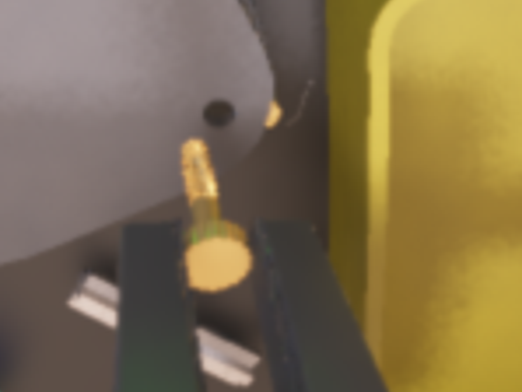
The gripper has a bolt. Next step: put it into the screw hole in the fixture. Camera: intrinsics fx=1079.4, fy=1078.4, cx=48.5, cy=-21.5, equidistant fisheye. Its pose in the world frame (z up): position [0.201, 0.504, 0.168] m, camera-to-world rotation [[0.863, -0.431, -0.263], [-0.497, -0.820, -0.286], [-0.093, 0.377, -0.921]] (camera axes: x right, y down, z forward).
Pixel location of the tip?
(194, 150)
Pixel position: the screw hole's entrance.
(219, 113)
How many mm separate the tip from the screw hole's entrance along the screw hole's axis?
11.7 mm
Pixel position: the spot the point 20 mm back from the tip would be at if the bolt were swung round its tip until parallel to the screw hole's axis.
(197, 228)
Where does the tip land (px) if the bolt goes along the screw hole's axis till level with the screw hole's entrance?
(192, 112)
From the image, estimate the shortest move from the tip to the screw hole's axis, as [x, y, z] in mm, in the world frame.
[3.7, -2.2, 0.0]
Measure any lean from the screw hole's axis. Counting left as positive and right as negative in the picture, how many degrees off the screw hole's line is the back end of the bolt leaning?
-5°
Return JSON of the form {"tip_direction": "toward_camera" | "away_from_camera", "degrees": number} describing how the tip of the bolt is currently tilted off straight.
{"tip_direction": "toward_camera", "degrees": 8}
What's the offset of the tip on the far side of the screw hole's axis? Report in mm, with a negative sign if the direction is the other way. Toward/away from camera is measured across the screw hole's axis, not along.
-0.6
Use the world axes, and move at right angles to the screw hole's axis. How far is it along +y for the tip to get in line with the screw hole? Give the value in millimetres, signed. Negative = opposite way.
-2.2
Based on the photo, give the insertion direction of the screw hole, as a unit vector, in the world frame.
[0.00, 0.00, -1.00]
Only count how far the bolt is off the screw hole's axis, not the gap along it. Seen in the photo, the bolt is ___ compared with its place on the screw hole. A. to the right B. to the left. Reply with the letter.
B
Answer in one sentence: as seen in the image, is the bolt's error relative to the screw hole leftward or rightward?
Its error is leftward.
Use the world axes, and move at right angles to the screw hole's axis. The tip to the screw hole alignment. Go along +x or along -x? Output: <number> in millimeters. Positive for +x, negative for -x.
3.7
